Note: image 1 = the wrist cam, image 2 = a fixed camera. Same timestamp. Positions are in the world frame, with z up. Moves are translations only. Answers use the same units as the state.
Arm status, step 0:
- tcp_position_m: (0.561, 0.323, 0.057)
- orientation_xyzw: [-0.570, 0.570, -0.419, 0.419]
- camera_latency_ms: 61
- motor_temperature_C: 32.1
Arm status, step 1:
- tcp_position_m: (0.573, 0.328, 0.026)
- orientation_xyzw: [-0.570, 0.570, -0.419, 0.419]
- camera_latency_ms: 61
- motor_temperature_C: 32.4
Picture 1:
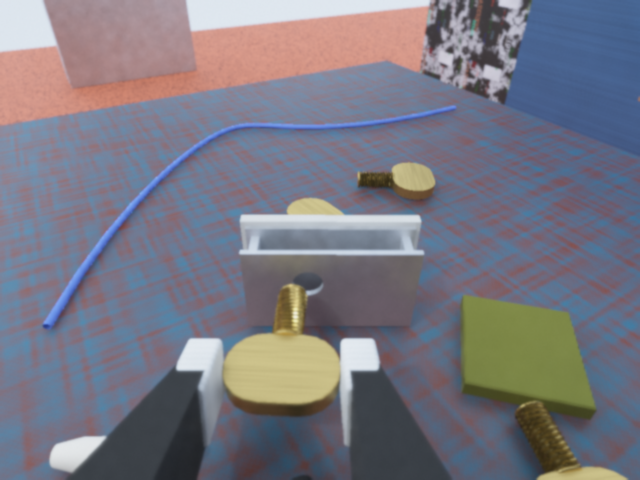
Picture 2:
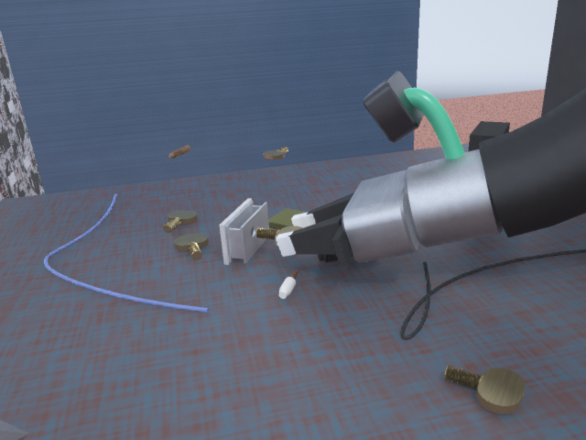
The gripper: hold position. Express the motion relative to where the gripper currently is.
(0.000, 0.000, 0.000)
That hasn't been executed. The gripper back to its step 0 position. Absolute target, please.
(0.561, 0.323, 0.057)
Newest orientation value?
[-0.570, 0.570, -0.419, 0.419]
